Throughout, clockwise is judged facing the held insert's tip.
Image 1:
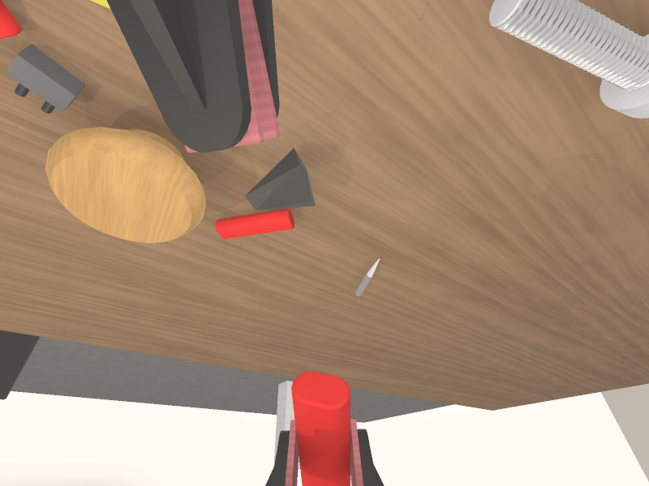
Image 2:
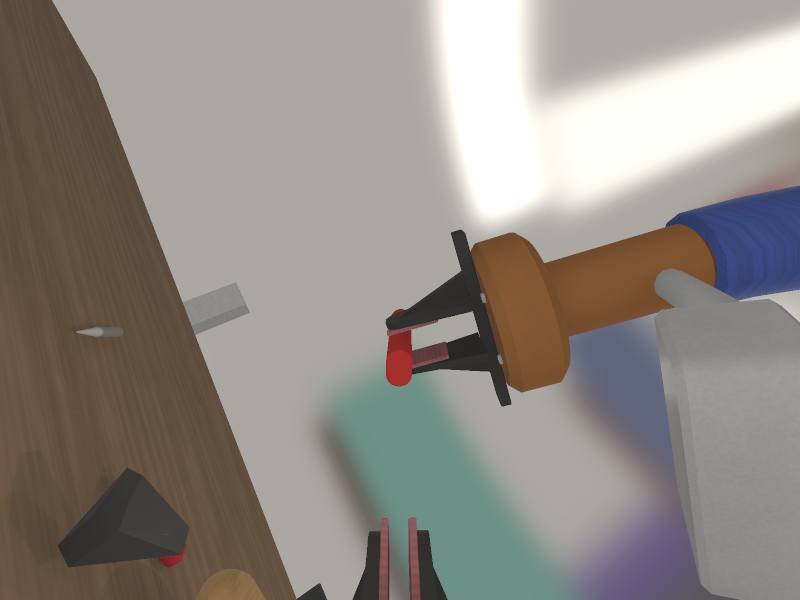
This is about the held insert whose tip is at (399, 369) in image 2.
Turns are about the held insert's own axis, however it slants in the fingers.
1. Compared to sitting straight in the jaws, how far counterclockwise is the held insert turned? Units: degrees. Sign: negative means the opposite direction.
-19
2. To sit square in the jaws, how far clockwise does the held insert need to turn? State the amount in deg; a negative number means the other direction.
-19
